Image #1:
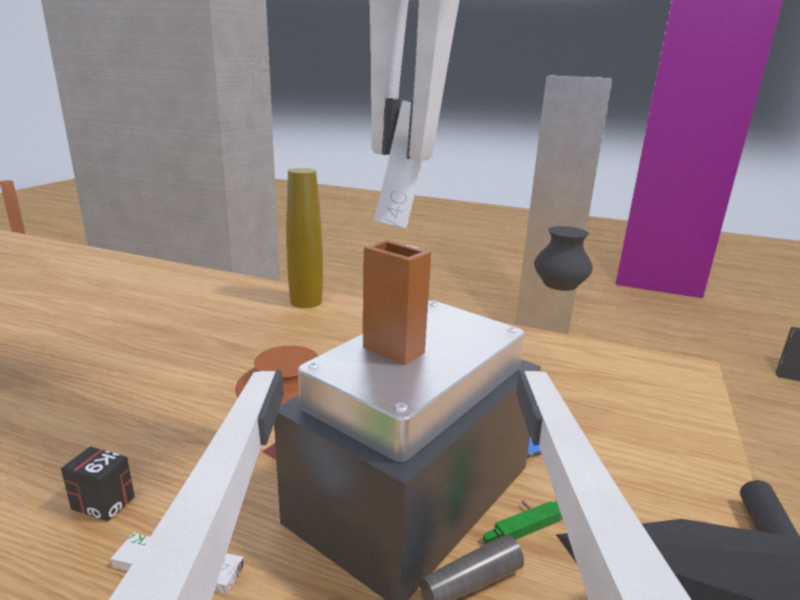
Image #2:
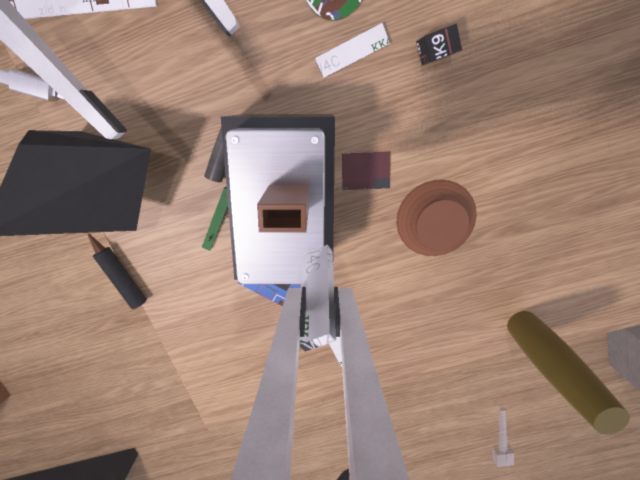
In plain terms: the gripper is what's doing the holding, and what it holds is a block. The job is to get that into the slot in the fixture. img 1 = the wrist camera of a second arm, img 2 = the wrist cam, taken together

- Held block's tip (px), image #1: (390, 224)
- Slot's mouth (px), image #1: (397, 249)
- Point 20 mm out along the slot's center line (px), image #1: (398, 200)
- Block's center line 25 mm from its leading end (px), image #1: (403, 168)
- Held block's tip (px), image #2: (317, 253)
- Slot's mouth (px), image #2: (281, 218)
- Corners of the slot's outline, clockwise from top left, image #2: (262, 209), (300, 209), (301, 228), (263, 228)
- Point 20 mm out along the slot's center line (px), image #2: (277, 231)
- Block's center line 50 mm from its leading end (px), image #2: (317, 338)
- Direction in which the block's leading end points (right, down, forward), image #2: [0.00, -0.64, 0.77]
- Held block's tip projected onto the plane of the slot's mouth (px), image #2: (317, 250)
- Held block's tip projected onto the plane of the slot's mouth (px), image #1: (390, 232)
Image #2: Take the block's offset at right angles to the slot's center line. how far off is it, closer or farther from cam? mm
farther, 14 mm
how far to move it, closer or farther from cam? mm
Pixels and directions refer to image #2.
closer, 14 mm
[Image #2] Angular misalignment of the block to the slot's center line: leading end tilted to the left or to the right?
Left
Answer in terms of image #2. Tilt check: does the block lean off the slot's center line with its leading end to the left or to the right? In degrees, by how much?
Left, 3 deg
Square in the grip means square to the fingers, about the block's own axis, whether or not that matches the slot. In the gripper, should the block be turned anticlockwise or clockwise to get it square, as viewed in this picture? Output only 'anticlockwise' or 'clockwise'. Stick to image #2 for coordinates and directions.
clockwise
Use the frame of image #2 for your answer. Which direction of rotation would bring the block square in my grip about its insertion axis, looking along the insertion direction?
Clockwise
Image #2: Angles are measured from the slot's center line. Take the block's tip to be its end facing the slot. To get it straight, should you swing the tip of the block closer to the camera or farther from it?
farther
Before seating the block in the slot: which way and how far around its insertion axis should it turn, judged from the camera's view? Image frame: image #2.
clockwise 31°
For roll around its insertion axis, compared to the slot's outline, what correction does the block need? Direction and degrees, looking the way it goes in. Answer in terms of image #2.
Clockwise 31°
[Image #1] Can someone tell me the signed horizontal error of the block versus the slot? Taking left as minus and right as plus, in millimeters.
-3 mm
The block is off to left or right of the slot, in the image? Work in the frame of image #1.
Left
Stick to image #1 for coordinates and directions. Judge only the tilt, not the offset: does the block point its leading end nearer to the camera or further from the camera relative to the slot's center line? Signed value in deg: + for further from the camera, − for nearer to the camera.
-16
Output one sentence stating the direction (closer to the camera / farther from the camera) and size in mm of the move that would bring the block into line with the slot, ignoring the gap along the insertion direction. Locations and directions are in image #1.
Move it 24 mm closer to the camera.
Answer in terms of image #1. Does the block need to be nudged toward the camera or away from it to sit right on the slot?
Toward it
